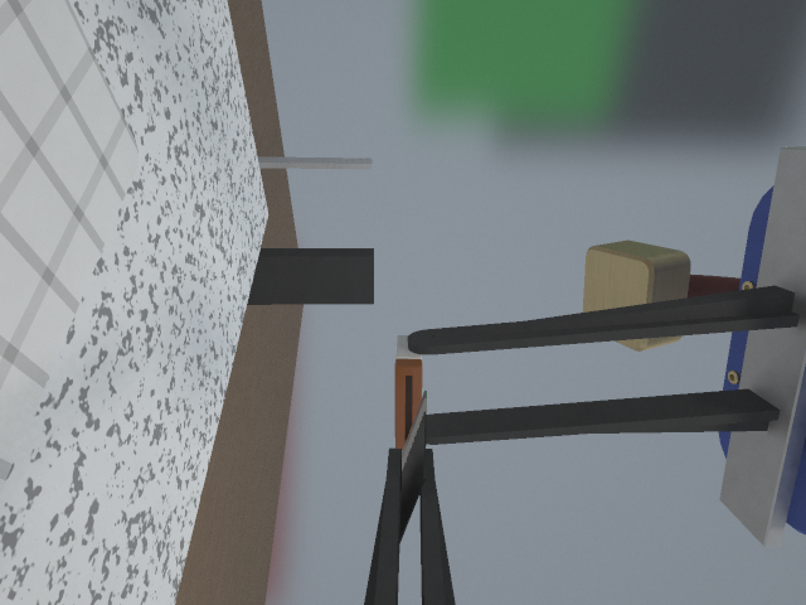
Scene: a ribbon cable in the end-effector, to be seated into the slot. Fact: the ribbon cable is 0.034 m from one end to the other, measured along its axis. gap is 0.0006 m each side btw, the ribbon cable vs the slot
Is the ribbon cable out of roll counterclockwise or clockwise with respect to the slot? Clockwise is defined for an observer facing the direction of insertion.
Clockwise
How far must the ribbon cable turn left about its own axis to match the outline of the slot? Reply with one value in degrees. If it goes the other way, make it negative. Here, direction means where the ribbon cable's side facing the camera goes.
+17
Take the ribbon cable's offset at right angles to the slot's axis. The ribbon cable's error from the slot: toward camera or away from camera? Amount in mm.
Toward camera, 3.1 mm.
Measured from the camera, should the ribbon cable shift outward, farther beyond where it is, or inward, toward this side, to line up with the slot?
Outward
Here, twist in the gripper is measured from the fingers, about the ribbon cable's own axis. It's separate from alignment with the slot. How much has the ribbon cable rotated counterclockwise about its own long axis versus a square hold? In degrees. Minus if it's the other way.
-17
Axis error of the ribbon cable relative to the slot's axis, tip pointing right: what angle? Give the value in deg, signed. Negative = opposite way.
+2
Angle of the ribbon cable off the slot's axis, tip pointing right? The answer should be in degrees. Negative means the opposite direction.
+2
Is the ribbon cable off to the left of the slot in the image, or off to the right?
It's off to the right.
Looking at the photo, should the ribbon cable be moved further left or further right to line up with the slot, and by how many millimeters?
Further left, 1.4 mm
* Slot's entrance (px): (408, 410)
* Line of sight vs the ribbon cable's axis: 32°
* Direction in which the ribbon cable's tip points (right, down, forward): [0.05, -0.31, 0.95]
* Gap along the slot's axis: 11.6 mm
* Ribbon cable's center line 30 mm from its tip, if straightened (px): (413, 507)
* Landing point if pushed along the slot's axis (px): (413, 400)
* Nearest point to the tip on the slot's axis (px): (408, 434)
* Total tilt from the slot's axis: 2°
